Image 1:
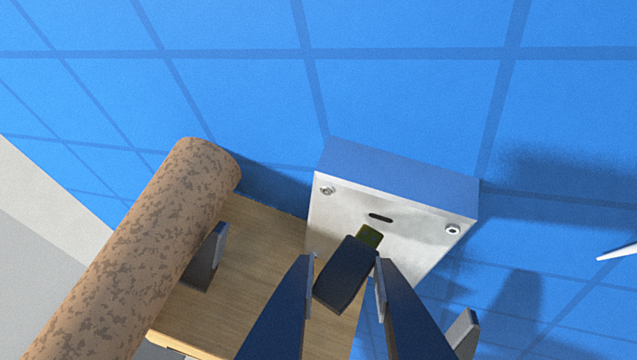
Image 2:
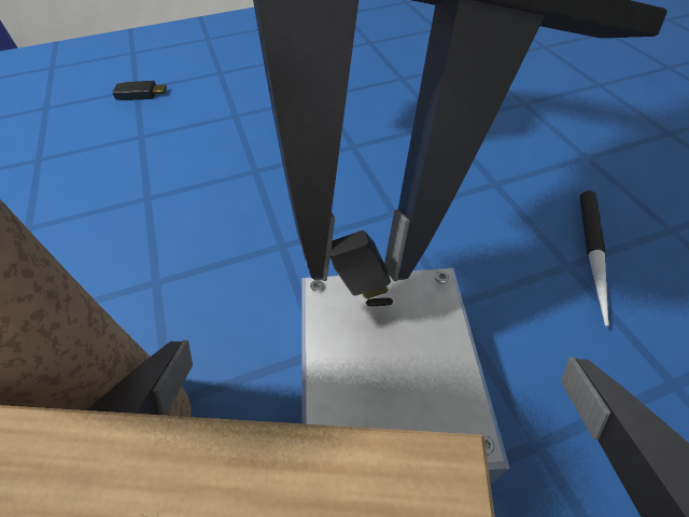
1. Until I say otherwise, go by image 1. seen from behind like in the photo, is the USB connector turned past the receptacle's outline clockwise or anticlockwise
anticlockwise

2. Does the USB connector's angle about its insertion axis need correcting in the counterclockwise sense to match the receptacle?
No.

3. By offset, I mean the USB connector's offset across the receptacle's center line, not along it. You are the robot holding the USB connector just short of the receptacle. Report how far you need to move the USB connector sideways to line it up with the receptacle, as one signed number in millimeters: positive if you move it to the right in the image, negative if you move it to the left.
+1.4 mm

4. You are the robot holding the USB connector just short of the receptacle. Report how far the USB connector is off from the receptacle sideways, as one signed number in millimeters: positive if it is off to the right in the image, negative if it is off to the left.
-1.4 mm

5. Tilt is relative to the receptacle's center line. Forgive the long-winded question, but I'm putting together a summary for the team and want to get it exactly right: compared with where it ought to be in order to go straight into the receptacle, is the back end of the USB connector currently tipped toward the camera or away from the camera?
Away

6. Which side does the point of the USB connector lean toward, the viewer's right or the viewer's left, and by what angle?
The viewer's right, 17°
